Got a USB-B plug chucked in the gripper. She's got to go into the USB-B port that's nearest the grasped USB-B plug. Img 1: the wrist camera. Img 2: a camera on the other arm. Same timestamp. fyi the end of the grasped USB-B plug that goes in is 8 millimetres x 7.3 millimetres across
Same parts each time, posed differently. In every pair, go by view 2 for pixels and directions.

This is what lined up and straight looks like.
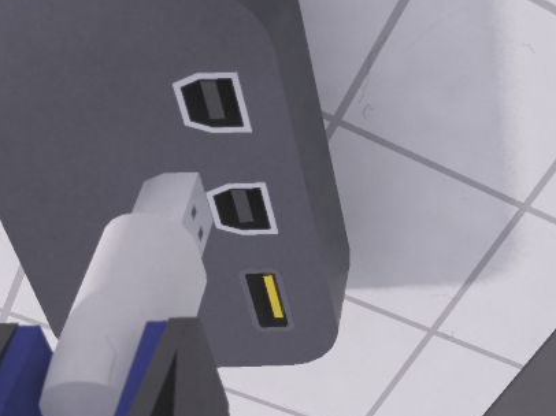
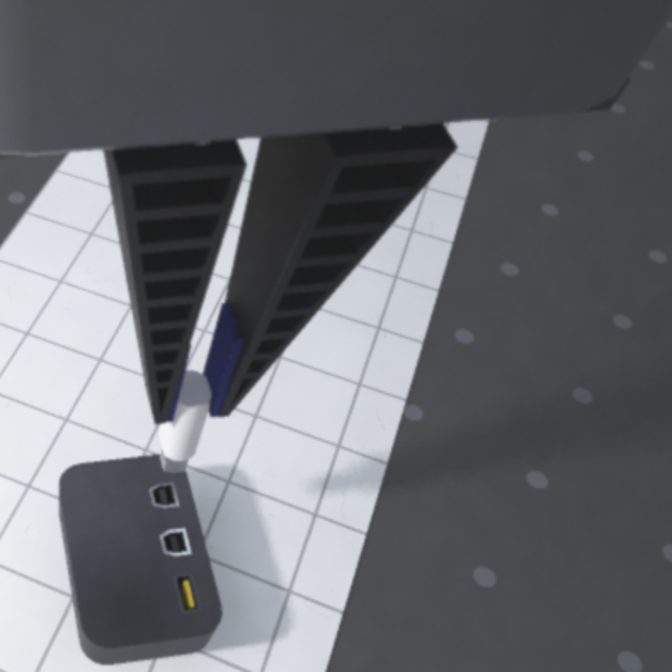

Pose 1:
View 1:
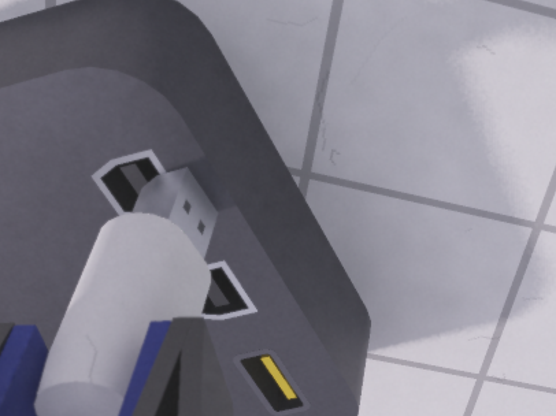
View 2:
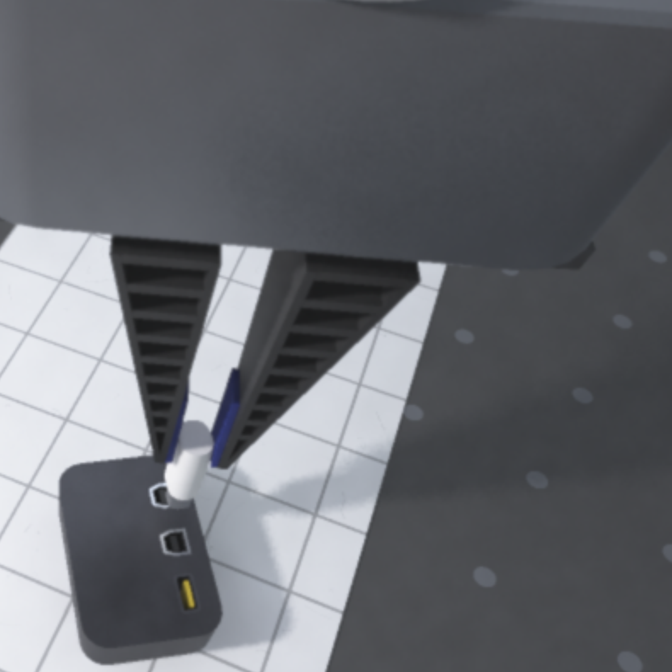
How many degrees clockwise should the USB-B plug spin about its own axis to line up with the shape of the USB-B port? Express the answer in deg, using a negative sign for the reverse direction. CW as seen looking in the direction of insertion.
1.3
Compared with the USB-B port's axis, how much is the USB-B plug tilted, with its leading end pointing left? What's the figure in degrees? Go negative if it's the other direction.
0.0
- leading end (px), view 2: [176, 499]
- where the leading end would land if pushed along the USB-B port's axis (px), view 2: [176, 500]
